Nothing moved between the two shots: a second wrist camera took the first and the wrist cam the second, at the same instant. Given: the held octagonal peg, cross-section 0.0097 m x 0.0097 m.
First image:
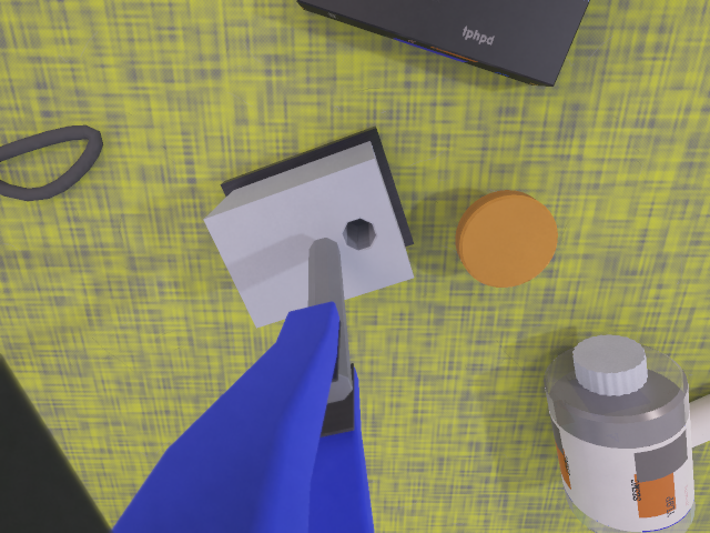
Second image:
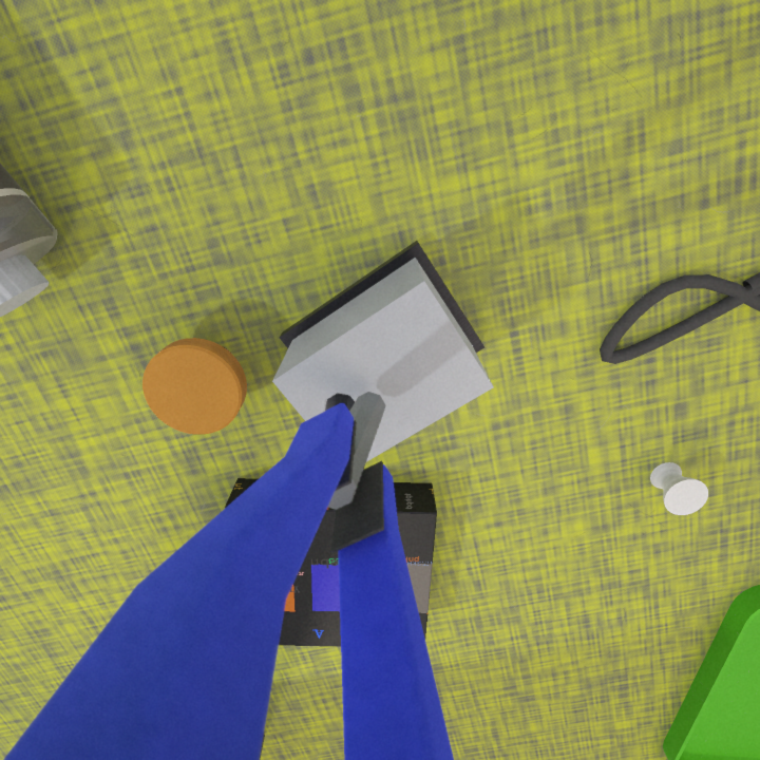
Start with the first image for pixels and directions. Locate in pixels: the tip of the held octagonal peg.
(324, 250)
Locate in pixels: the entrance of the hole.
(359, 235)
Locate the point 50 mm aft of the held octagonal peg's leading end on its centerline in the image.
(328, 354)
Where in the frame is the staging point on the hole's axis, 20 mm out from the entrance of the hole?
(359, 255)
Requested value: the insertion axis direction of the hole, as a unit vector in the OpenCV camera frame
[0.00, -0.38, 0.93]
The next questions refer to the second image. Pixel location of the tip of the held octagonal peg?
(370, 406)
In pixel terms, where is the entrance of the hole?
(340, 408)
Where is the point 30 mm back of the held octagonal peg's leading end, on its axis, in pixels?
(356, 437)
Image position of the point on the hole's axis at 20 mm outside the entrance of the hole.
(336, 436)
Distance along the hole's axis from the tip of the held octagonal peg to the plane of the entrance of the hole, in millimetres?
9.1 mm
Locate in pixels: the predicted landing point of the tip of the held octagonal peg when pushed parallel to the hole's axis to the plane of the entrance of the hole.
(370, 394)
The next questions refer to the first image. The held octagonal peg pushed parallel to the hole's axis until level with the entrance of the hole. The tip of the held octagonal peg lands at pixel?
(325, 241)
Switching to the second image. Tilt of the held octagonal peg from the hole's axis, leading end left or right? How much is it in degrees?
Right, 8°
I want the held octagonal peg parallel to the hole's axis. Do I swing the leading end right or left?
Left
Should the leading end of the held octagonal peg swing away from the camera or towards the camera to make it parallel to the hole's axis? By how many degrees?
Towards, 9°
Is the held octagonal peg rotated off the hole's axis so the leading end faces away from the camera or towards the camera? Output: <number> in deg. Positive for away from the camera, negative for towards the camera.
9
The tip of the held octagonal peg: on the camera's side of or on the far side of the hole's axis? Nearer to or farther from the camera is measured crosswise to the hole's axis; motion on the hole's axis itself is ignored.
Camera's side
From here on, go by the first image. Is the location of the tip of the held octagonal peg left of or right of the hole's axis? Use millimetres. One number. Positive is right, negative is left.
-11.5
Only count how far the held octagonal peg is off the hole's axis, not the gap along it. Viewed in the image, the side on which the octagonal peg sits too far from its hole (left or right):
Left
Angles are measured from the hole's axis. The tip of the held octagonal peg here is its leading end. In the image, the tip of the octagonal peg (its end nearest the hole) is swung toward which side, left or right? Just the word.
left
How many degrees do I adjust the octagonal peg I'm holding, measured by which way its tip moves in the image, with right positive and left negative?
5°
